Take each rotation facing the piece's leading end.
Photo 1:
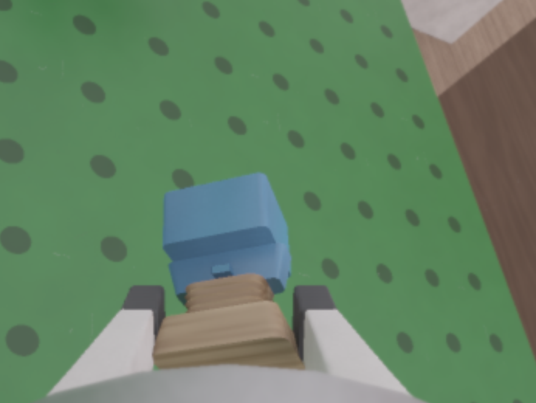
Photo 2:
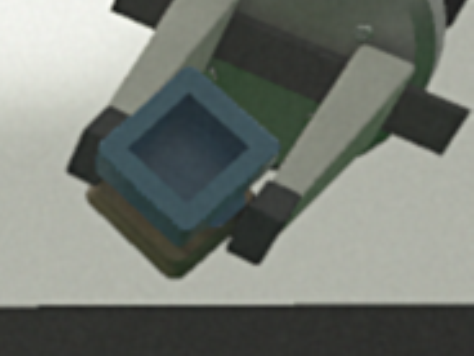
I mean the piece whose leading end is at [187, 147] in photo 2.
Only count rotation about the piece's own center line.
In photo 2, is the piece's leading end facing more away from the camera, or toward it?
toward
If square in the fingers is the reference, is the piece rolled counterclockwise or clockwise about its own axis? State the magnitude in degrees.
clockwise, 17°
